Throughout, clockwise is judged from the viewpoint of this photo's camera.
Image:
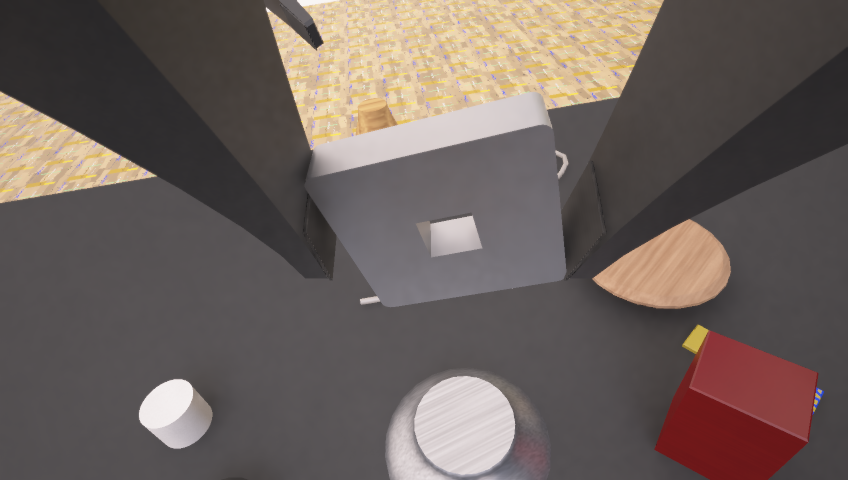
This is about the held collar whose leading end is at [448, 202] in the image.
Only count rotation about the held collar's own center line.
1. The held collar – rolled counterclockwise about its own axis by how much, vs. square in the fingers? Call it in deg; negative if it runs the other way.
16
